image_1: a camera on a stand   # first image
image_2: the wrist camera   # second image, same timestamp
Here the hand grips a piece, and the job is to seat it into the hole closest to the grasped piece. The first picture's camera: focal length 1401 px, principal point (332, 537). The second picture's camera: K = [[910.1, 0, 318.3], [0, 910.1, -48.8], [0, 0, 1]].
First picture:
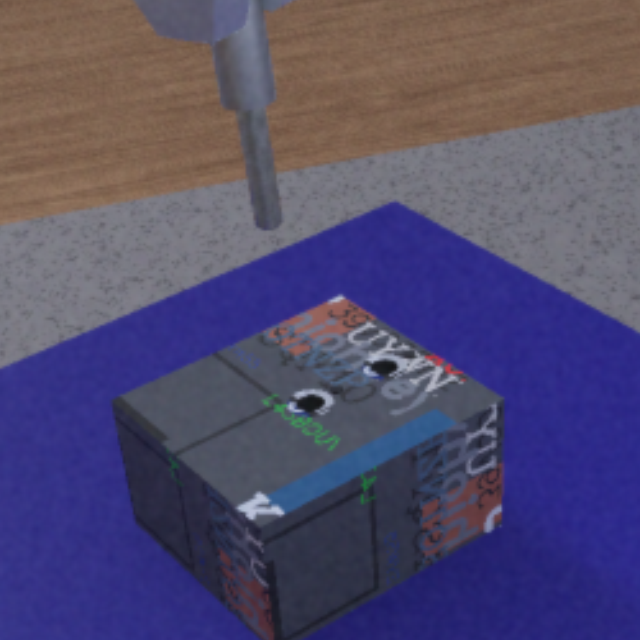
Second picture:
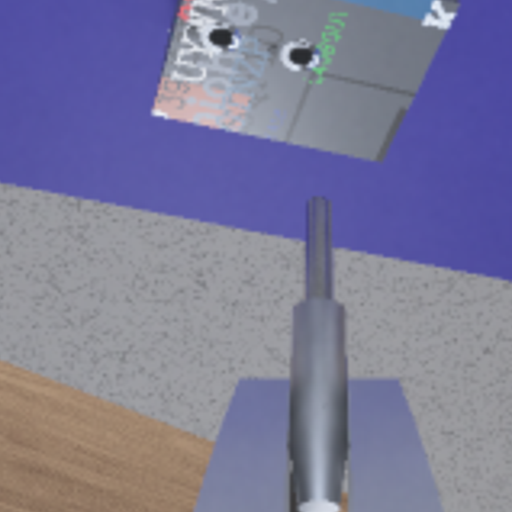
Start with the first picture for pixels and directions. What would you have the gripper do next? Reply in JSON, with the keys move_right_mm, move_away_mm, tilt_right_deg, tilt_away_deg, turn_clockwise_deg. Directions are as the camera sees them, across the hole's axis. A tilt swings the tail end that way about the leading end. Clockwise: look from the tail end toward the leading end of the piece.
{"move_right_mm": 3.5, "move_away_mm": 1.2, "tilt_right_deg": 3, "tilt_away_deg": -3, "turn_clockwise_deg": 0}
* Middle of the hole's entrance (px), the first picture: (310, 403)
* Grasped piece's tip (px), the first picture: (269, 225)
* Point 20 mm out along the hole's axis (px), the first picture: (300, 290)
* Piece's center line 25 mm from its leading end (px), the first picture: (240, 47)
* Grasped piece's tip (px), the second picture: (318, 201)
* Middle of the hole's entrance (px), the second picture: (300, 55)
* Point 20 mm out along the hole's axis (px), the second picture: (298, 137)
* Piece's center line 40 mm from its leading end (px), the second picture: (318, 487)
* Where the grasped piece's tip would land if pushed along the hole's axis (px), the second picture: (318, 63)
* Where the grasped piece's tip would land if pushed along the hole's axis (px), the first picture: (288, 409)
